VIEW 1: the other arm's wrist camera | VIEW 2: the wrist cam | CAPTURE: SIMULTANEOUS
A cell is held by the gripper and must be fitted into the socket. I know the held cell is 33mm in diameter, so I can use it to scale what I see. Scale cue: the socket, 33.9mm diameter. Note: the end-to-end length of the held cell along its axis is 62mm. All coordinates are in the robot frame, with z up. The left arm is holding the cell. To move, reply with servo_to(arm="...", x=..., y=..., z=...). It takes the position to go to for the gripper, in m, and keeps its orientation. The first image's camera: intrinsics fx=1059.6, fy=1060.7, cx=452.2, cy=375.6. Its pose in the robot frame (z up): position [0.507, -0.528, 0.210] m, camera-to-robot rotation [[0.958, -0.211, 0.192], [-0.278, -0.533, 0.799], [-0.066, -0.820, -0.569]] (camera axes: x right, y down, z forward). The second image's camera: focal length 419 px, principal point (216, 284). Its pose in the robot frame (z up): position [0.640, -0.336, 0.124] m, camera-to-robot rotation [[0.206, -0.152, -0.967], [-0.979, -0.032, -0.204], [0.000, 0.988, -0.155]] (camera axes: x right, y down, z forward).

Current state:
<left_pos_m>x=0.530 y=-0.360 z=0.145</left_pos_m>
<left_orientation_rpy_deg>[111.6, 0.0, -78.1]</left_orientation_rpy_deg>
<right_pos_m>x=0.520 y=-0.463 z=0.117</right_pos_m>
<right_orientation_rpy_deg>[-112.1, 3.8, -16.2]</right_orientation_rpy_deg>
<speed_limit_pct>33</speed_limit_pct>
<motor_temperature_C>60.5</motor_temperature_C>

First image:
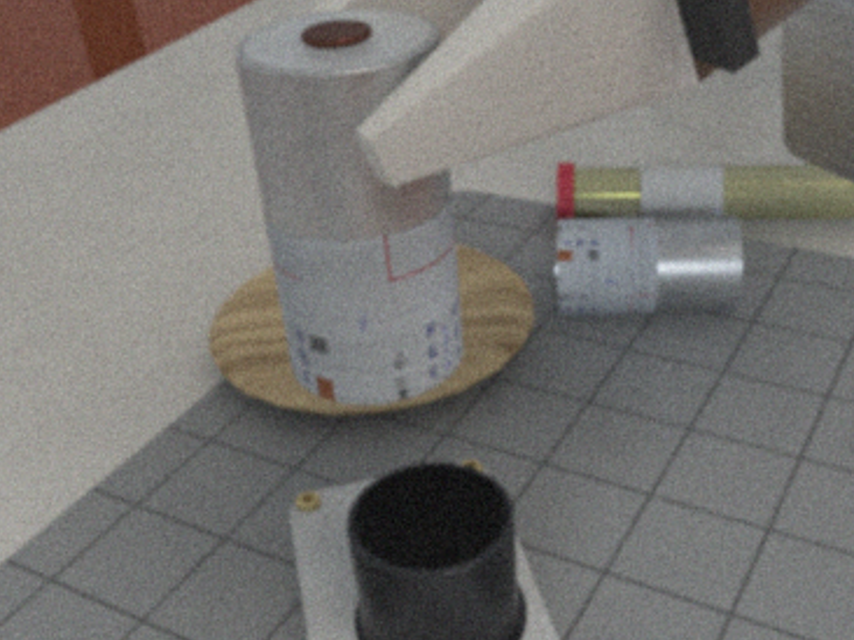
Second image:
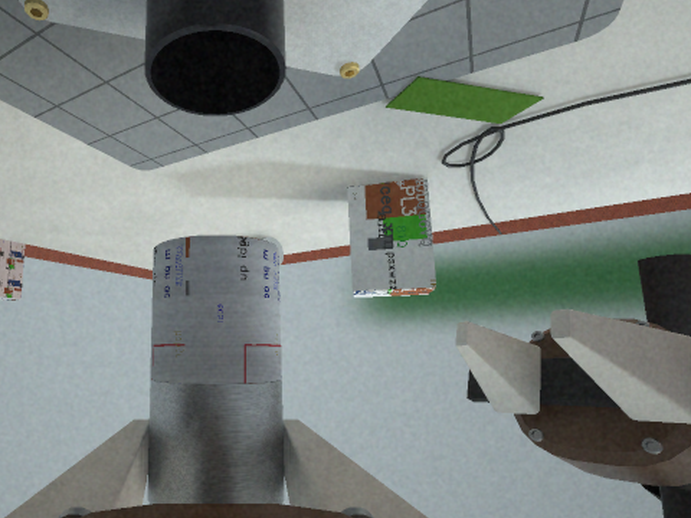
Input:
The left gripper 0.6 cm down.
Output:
servo_to(arm="left", x=0.530, y=-0.360, z=0.139)
